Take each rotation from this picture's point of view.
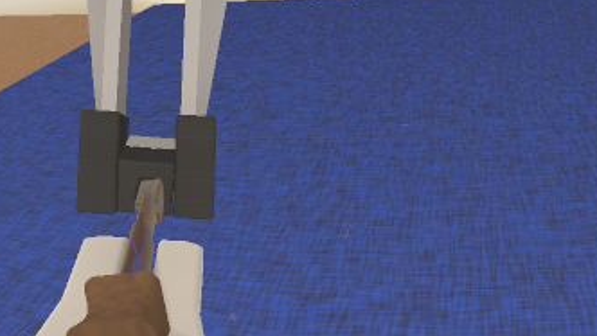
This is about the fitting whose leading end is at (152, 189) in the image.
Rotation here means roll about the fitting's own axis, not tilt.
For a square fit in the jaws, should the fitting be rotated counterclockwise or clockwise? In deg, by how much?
Clockwise, 10 degrees
